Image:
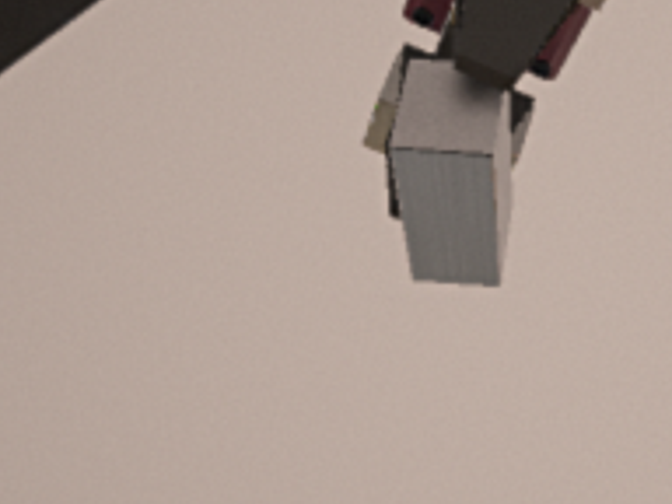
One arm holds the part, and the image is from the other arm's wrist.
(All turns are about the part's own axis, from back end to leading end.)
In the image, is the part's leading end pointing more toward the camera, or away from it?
toward
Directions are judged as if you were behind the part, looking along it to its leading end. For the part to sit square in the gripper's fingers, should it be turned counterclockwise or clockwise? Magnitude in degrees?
counterclockwise, 20.1°
